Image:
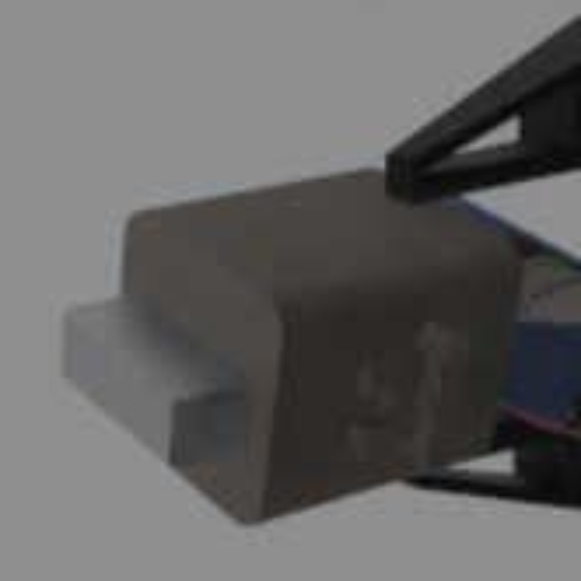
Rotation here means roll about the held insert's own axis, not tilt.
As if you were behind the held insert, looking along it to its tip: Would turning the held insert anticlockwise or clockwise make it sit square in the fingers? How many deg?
Clockwise, 13°

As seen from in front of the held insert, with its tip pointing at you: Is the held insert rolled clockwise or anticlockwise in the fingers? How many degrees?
Clockwise, 13°
